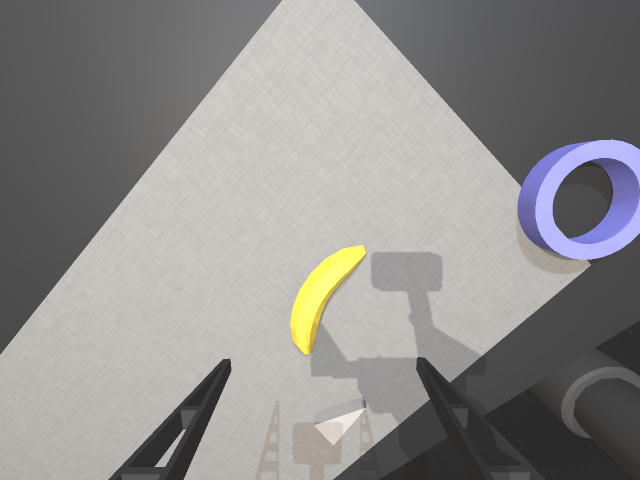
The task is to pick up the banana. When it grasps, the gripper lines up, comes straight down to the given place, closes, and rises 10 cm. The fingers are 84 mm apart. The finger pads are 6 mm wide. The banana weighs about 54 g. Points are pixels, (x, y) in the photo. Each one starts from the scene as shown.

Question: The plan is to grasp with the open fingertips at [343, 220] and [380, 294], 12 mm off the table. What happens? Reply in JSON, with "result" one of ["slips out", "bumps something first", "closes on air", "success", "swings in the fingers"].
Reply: {"result": "slips out"}

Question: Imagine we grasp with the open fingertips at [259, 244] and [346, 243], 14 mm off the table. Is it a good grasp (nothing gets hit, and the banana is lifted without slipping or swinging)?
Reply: No

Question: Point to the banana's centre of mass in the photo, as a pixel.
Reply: [318, 297]

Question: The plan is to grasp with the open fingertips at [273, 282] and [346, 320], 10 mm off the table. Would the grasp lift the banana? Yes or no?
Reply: Yes

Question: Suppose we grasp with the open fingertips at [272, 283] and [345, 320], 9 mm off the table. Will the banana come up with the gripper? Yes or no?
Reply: Yes

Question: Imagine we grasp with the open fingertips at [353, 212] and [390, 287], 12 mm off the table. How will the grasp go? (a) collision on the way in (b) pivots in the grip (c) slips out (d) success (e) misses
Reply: e
